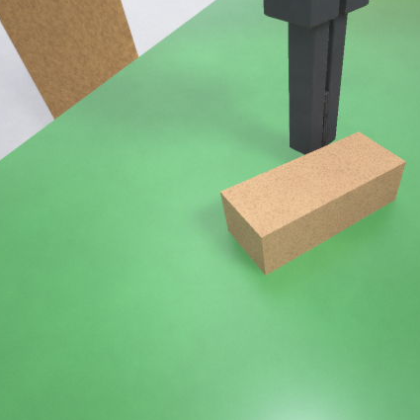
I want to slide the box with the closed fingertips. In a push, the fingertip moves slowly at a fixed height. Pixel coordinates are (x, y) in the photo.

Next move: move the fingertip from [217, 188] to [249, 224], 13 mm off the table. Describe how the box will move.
It slides, and turns counterclockwise by about 20° (seen from above).
